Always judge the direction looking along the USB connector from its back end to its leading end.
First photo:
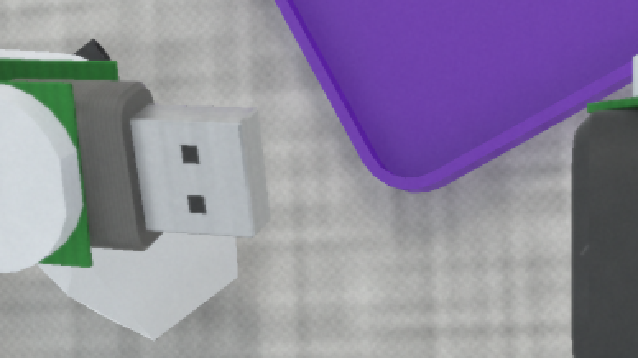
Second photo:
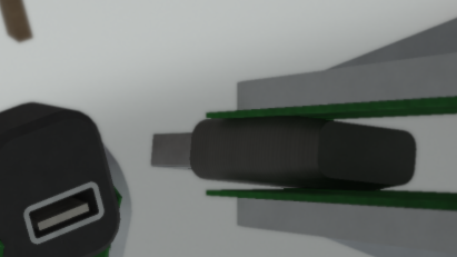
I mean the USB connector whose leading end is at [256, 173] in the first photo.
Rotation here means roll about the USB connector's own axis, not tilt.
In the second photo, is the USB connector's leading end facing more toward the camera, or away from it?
Away
